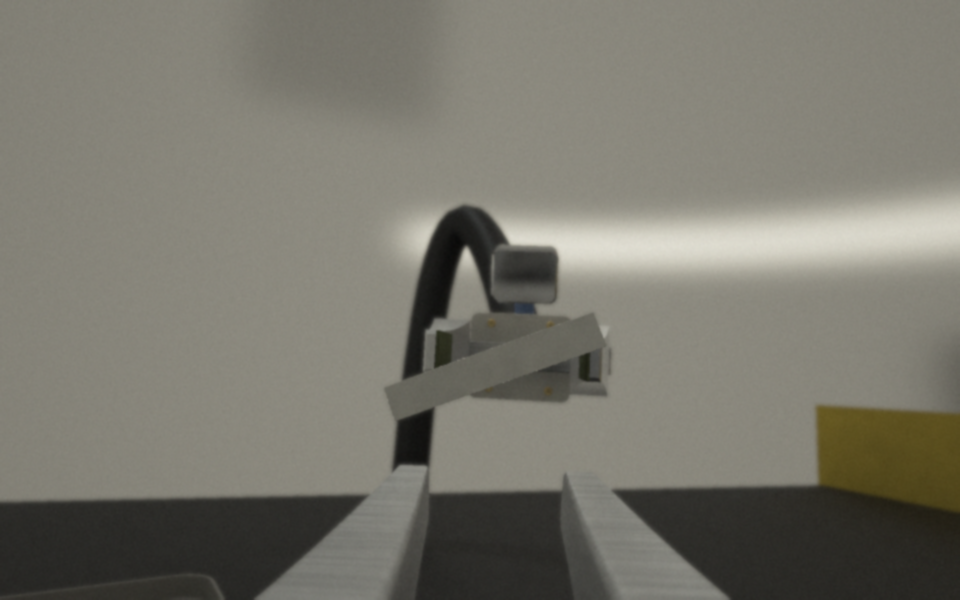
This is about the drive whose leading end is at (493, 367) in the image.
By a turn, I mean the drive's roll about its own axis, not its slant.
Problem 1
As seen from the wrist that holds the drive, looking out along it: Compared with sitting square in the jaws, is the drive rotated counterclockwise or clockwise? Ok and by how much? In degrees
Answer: Clockwise, 22.4°

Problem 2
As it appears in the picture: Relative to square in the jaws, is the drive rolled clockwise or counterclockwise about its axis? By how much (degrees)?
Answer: Counterclockwise, 22.4°

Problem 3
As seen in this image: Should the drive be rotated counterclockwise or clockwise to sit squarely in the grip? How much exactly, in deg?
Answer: Clockwise, 22.4°
